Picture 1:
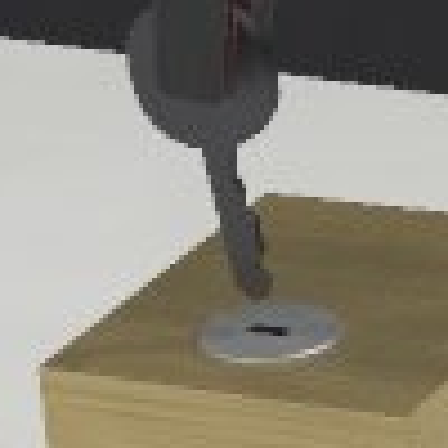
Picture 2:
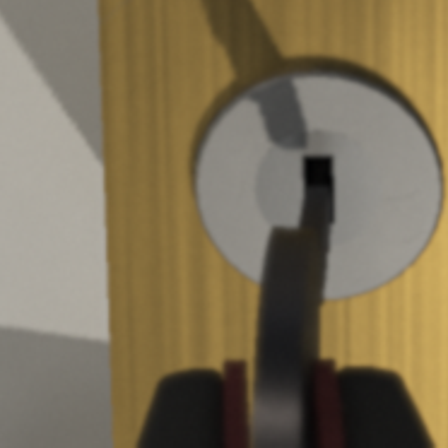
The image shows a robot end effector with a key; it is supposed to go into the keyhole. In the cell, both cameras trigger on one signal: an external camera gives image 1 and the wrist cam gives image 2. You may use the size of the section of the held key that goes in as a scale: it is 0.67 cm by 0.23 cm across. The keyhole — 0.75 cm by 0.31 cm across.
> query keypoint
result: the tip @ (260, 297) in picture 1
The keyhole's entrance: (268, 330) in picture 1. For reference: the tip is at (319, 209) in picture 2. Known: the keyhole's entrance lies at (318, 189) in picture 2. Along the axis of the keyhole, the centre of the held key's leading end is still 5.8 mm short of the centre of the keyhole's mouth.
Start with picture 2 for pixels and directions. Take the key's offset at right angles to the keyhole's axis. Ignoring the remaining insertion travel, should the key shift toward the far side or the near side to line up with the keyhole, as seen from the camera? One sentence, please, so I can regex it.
It should shift toward the far side.

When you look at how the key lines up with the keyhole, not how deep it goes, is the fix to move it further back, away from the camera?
Yes

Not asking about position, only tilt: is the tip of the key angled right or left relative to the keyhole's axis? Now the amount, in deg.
4 degrees right

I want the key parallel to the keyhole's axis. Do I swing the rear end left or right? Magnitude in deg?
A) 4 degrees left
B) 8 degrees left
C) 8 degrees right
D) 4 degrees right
D

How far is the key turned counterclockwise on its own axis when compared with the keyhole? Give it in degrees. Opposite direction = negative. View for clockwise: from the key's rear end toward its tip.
0

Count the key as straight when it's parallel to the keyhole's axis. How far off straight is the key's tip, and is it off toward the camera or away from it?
8°, away from the camera

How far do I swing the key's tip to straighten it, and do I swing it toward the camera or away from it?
8°, toward the camera
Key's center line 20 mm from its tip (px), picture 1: (232, 189)
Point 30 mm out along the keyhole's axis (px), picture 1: (254, 163)
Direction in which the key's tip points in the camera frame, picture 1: [0.24, 0.92, 0.30]
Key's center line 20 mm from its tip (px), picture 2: (306, 297)
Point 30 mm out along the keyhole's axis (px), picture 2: (321, 368)
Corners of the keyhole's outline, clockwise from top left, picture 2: (302, 154), (334, 154), (334, 224), (303, 223)
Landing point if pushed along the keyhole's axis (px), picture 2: (318, 179)
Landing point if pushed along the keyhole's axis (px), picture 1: (262, 329)

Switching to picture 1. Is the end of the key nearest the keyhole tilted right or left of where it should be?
right

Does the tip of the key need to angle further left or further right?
Further left

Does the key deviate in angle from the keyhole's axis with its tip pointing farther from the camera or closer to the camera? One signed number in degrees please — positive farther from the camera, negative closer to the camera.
-1
